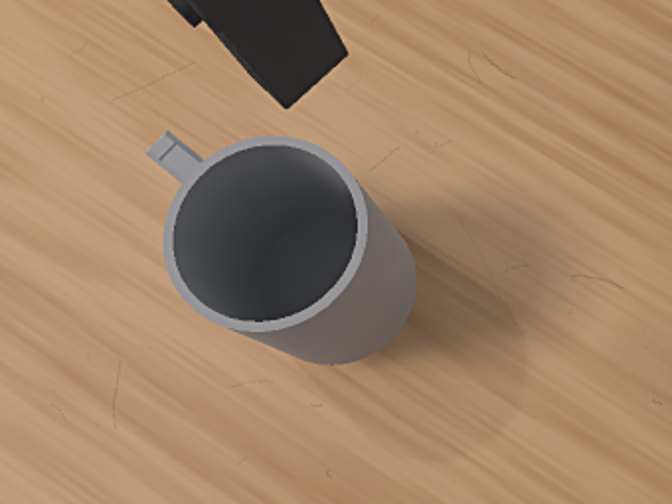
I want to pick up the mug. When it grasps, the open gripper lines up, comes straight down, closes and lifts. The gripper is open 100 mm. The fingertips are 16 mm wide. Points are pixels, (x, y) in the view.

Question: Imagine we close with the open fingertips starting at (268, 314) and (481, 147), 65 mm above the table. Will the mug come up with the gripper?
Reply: No
